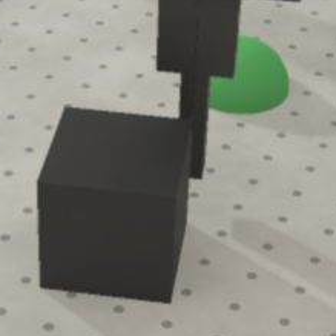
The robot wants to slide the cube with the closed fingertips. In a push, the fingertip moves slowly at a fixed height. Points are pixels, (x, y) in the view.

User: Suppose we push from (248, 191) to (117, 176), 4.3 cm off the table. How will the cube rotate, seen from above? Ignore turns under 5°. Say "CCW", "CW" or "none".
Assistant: none

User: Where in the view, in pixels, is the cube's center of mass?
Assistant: (116, 203)

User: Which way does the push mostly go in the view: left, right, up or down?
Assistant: left
